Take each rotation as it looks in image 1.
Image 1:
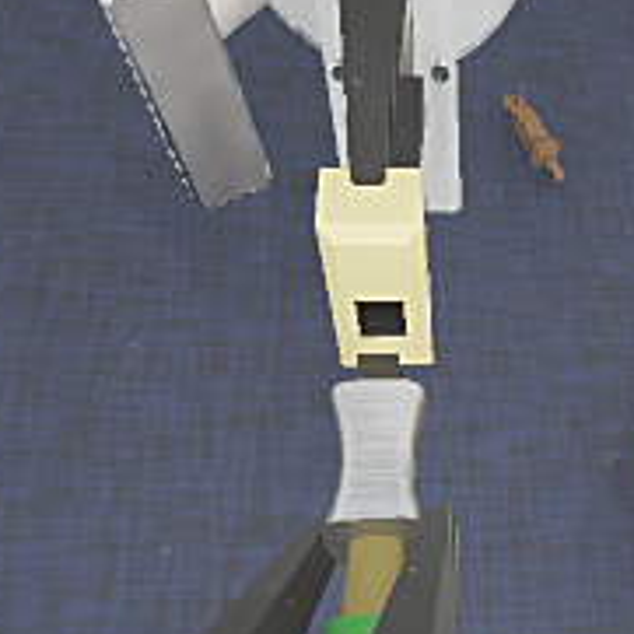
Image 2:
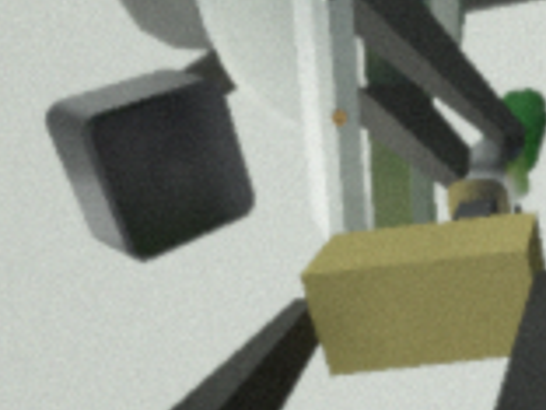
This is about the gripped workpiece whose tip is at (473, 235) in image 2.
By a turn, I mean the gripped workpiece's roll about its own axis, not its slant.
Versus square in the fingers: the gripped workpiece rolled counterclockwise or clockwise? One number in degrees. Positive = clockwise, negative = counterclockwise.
11.7
